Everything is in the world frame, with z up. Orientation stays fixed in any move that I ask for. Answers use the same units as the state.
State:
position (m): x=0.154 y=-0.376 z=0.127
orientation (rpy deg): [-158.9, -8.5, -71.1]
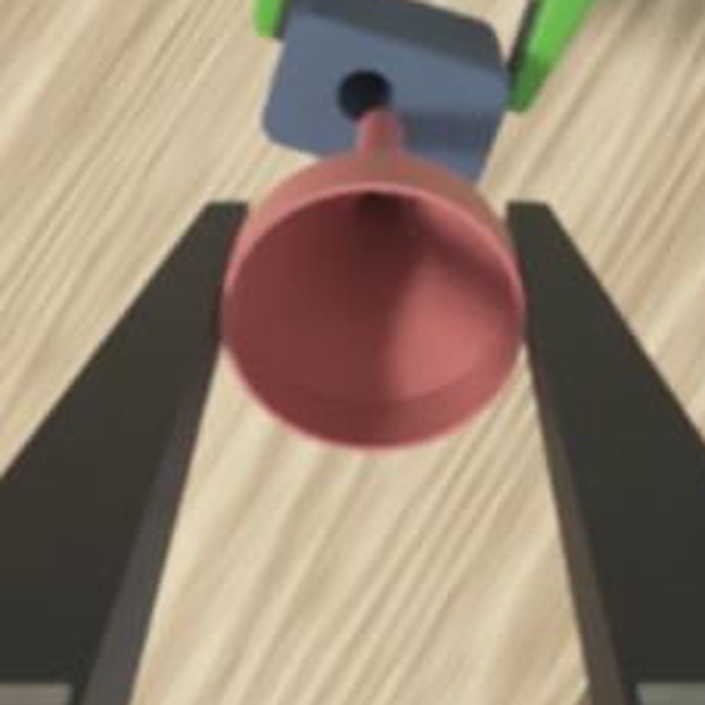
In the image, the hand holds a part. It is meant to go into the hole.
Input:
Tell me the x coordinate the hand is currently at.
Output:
0.154 m
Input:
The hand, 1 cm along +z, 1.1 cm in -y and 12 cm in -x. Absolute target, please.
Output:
x=0.034 y=-0.387 z=0.137
